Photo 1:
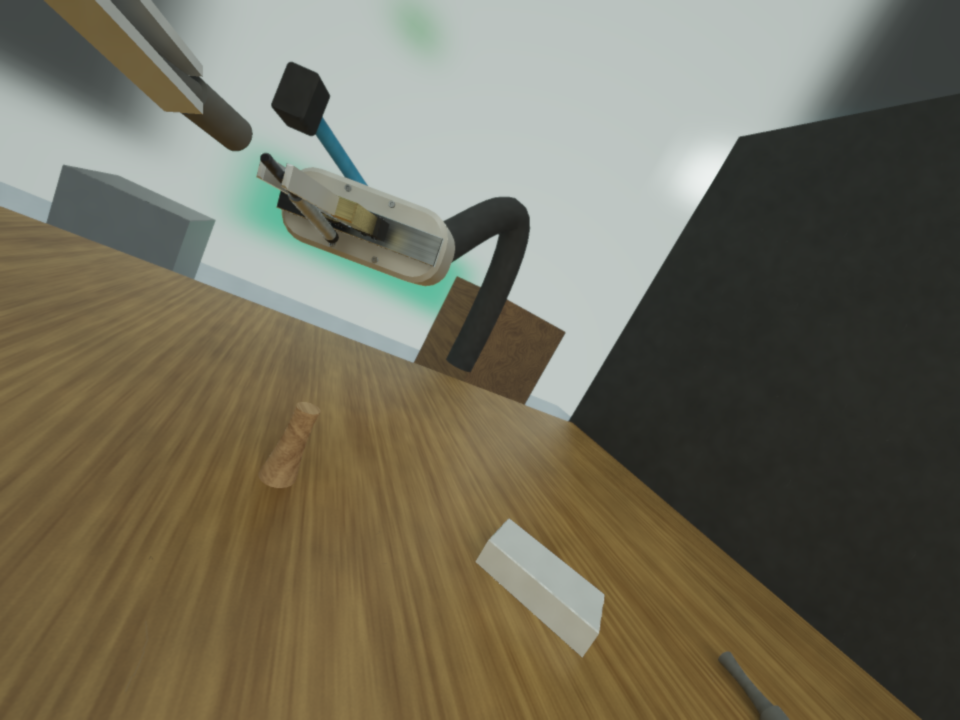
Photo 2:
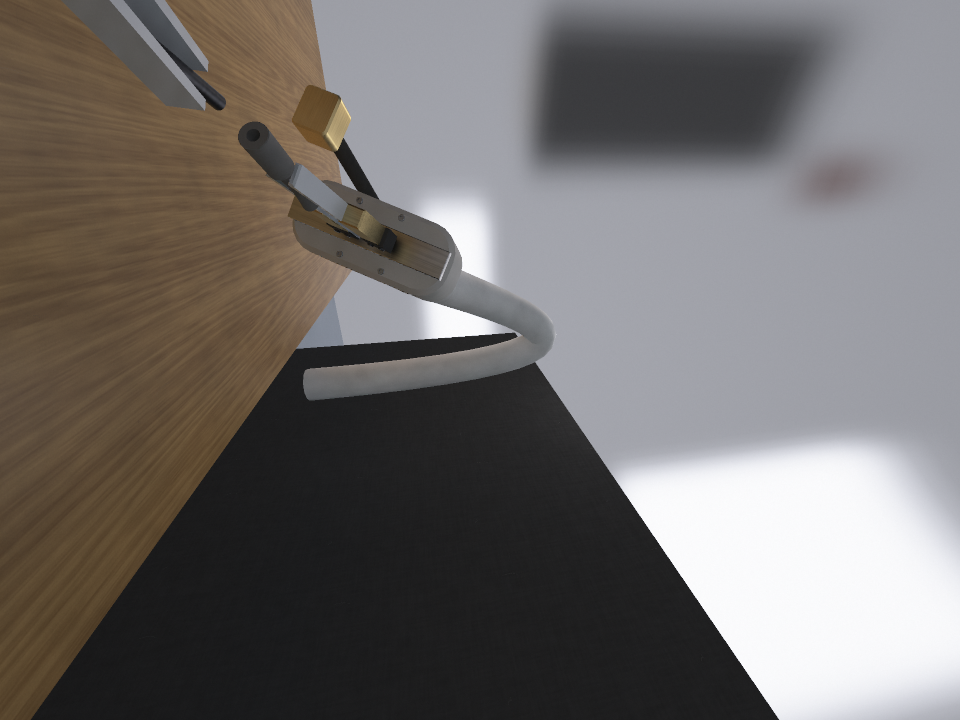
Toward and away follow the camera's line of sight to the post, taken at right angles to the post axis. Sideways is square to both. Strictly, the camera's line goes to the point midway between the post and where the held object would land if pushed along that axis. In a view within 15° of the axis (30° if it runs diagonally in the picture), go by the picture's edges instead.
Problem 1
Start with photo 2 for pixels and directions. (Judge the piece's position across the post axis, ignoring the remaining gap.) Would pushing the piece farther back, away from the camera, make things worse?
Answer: Yes
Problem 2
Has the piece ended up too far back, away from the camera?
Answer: Yes
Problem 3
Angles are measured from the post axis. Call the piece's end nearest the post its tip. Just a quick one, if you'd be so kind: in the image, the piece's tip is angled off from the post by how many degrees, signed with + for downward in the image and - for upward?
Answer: -11°
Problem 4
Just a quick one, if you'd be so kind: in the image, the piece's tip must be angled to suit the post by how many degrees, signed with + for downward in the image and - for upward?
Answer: +11°
